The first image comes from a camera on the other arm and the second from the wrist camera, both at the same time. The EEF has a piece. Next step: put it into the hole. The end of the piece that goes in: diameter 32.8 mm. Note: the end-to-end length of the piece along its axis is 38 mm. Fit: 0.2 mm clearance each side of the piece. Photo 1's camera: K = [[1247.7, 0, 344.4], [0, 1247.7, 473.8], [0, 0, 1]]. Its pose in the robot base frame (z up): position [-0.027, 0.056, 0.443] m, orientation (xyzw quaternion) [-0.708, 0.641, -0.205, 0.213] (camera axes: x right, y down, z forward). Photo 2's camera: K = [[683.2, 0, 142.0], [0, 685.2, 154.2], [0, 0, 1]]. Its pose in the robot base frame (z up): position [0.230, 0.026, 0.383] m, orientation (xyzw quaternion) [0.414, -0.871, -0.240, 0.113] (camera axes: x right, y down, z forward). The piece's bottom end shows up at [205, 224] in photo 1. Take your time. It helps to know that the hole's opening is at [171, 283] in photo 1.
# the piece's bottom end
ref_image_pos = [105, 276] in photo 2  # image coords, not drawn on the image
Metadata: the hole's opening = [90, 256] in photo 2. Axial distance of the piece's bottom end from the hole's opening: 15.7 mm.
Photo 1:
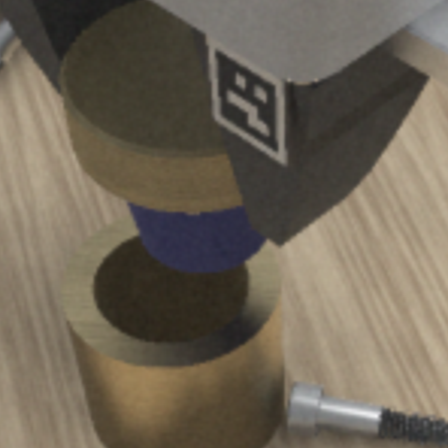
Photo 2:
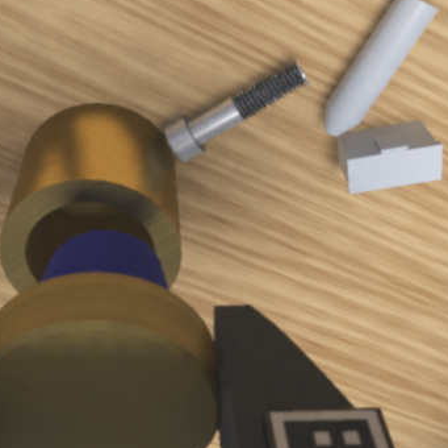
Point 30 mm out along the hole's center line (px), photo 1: [156, 175]
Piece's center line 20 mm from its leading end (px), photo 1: [197, 147]
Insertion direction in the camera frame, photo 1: [-0.02, 0.56, 0.83]
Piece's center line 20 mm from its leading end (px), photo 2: [101, 342]
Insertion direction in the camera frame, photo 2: [0.00, -0.51, 0.86]
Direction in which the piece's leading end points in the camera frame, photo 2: [0.00, -0.51, 0.86]
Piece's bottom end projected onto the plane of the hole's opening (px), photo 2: [108, 234]
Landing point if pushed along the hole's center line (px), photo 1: [210, 278]
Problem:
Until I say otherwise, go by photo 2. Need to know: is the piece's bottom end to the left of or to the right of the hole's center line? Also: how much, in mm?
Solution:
4.1 mm right
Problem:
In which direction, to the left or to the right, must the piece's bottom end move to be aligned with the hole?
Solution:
Left
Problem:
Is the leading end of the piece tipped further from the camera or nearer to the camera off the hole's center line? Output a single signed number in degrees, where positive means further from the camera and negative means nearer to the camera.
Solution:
0
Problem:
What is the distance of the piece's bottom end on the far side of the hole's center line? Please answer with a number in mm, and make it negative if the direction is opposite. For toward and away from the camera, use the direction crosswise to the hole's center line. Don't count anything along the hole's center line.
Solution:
-7.3
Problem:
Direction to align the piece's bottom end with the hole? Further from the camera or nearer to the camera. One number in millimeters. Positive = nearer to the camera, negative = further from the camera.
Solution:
-7.3
